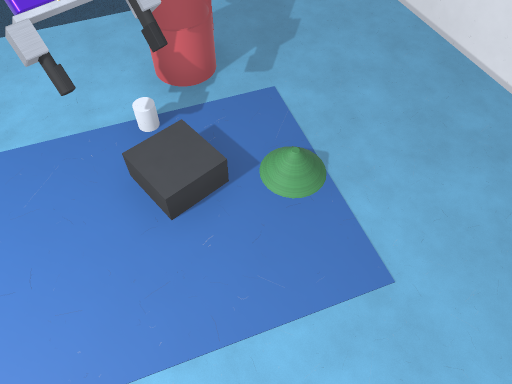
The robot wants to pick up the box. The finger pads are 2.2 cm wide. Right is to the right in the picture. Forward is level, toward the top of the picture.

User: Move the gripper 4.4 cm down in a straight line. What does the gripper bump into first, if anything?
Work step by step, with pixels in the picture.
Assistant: Path of the gripper's tip: (117, 69) to (128, 103)
Height above the table: 10.8 cm to 6.4 cm
Nothing is in the way.
Answer: Nothing
